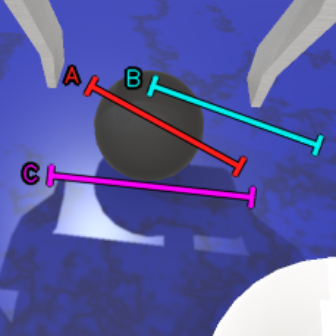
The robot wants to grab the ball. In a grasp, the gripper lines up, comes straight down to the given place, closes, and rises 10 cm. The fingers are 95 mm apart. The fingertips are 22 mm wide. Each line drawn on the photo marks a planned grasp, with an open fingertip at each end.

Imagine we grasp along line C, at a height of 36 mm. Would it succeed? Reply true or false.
false
